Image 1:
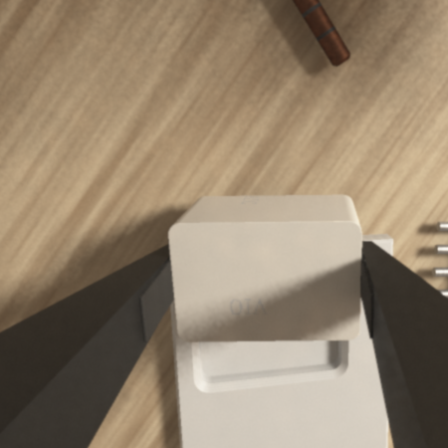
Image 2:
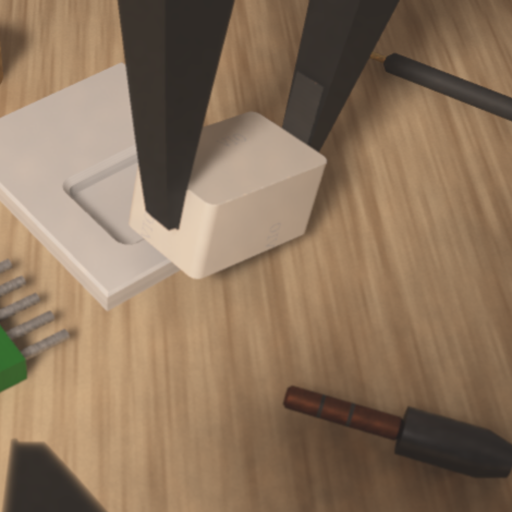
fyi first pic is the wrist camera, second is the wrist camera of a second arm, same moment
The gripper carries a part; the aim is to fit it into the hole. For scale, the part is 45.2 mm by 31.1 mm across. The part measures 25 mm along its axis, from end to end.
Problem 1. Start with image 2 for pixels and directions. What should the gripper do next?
Swing the part's rear end 5 deg left and 9 deg to the near side, pivoting on its leading end. Move the part 20 mm left and 23 mm to the far side. Then push it straight in.
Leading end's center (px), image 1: [275, 246]
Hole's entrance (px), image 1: [272, 334]
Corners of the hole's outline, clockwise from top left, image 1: [195, 293], [343, 282], [342, 372], [201, 388]
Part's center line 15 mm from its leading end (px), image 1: [270, 267]
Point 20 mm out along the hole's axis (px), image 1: [278, 370]
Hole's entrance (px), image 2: [153, 182]
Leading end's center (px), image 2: [217, 227]
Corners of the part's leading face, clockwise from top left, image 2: [124, 222], [237, 179], [309, 232], [194, 281]
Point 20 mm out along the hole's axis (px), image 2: [156, 132]
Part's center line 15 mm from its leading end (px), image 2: [227, 184]
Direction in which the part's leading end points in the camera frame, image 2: [-0.08, 0.74, 0.67]
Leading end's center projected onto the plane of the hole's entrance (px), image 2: [215, 240]
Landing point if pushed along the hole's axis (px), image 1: [273, 241]
